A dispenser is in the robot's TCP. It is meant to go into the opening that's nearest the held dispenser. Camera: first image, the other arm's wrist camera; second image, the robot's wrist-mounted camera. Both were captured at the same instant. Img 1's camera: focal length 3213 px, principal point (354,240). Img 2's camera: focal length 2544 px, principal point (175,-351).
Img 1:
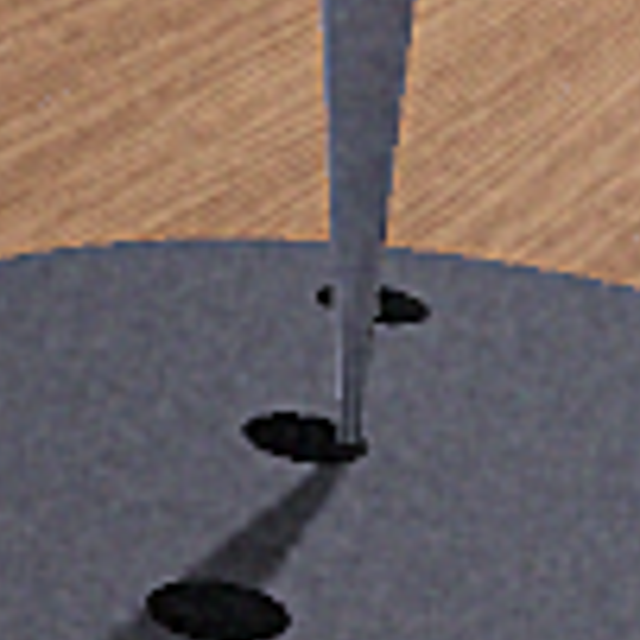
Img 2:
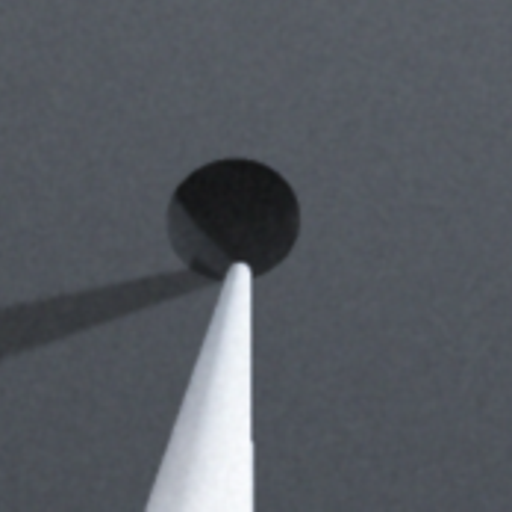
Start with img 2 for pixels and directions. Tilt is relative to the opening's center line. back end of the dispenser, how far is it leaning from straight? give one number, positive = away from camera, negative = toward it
-3°
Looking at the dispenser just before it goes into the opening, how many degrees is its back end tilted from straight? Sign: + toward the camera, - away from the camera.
+3°
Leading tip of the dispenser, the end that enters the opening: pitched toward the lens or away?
Away
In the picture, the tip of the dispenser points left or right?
right
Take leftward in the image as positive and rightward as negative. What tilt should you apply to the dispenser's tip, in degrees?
8°
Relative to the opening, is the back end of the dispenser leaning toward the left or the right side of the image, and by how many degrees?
Toward the left side, 8 degrees
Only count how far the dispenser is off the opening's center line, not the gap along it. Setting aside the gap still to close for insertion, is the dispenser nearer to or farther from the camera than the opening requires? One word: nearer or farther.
farther
